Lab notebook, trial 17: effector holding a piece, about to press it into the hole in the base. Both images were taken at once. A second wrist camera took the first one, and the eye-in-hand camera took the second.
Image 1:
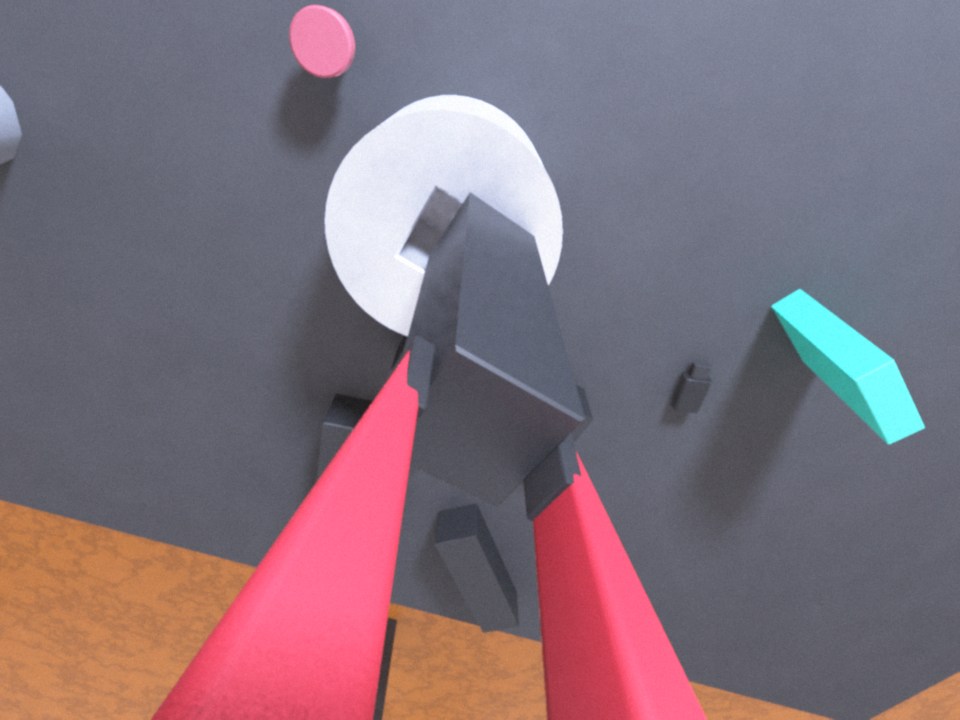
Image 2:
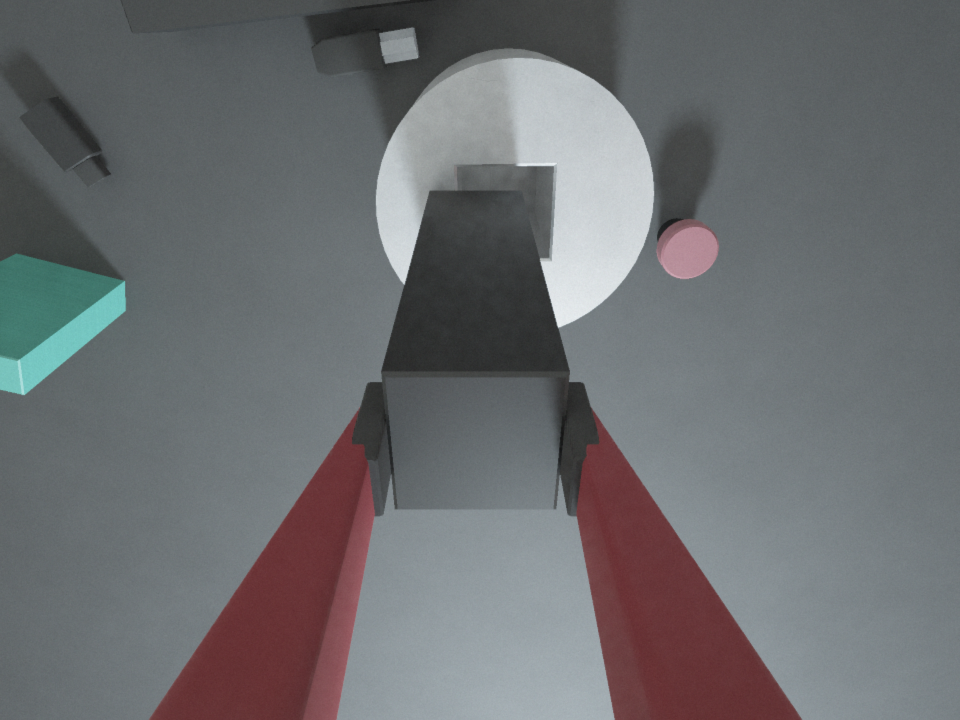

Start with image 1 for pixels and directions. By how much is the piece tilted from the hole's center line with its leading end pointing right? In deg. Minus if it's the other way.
0

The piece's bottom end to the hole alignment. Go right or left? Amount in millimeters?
left, 14 mm

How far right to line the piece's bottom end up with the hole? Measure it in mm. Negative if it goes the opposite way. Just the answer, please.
-14
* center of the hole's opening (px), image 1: x=451, y=244
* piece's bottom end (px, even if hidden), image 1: x=481, y=245
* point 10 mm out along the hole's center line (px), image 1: x=450, y=252
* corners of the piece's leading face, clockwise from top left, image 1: x=470, y=194, x=532, y=236, x=490, y=292, x=431, y=255
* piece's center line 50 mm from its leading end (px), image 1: x=480, y=290
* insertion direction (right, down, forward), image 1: [0.01, -0.53, 0.85]
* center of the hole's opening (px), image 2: x=505, y=215
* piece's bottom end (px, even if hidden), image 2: x=475, y=234
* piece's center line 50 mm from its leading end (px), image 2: x=475, y=284
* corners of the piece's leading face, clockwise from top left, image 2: x=431, y=191, x=519, y=191, x=516, y=274, x=435, y=274
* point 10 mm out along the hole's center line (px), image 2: x=506, y=222
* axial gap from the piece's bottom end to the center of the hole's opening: 1 mm
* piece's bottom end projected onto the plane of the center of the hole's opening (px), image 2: x=475, y=233
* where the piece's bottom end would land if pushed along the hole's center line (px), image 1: x=481, y=245
